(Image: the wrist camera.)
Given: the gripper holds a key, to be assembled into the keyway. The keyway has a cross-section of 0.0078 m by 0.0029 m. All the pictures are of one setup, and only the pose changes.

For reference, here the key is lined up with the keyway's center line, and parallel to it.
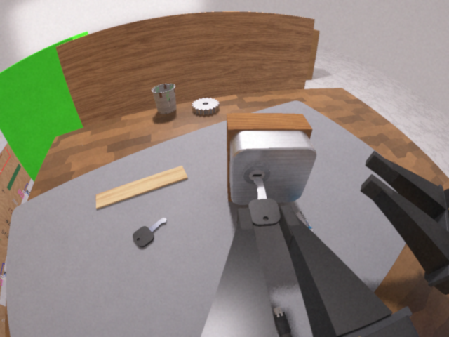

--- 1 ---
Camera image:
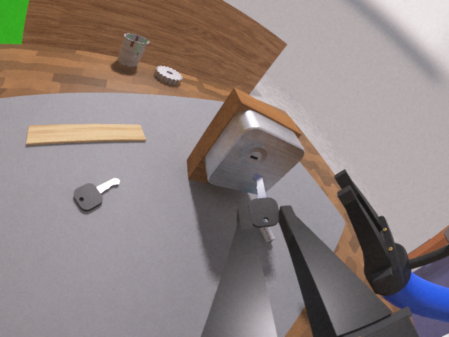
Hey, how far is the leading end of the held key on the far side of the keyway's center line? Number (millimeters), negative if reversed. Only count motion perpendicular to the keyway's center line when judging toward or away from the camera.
6
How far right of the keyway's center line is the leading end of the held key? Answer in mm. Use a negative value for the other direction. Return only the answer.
-3
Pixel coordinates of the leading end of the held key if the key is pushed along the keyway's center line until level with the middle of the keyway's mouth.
[252, 162]

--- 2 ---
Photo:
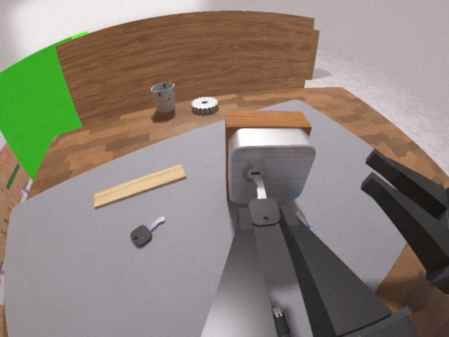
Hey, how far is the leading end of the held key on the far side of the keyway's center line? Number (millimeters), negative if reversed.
1
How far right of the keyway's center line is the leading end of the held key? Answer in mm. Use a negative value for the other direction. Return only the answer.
1
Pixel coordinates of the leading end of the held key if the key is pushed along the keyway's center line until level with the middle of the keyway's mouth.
[256, 174]

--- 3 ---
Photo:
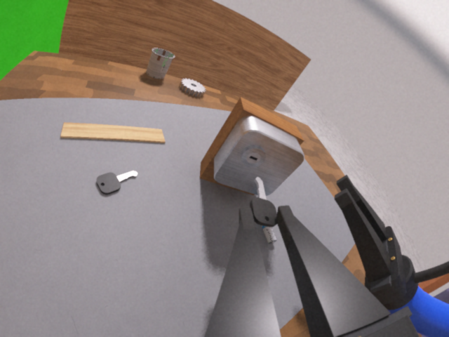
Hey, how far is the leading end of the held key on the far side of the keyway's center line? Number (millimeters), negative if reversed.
0
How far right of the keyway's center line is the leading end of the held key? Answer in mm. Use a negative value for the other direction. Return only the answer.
0
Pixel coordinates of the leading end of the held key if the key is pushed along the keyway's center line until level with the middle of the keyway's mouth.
[253, 158]

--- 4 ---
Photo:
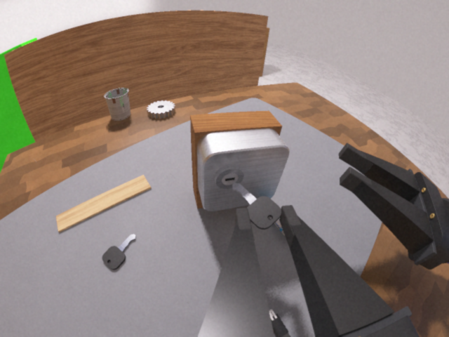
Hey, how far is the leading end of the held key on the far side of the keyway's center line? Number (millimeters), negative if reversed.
4
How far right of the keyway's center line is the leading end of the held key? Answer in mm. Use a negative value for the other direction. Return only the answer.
1
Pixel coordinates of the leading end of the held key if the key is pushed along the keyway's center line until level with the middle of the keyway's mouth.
[232, 181]

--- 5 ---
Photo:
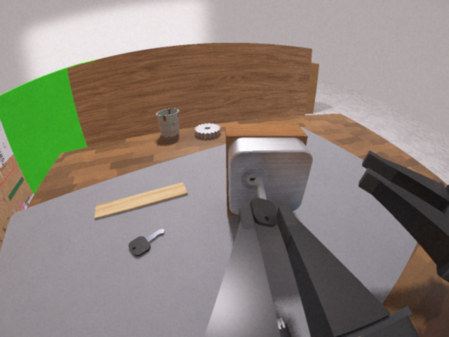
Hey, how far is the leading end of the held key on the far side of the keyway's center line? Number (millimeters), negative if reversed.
-3
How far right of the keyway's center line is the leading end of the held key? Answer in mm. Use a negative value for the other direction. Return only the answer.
3
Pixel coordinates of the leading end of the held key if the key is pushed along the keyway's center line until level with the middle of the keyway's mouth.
[257, 175]

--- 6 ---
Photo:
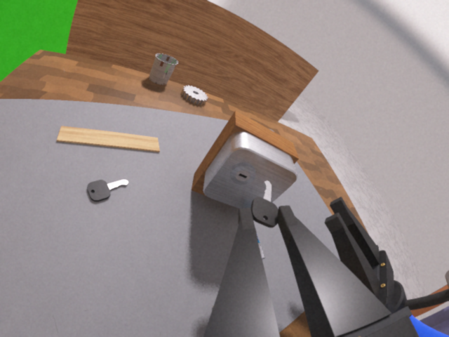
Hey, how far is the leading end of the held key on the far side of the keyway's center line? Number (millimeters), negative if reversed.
-1
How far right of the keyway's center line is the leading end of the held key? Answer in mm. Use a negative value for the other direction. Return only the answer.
20
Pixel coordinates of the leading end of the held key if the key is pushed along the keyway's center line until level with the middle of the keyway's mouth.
[265, 172]
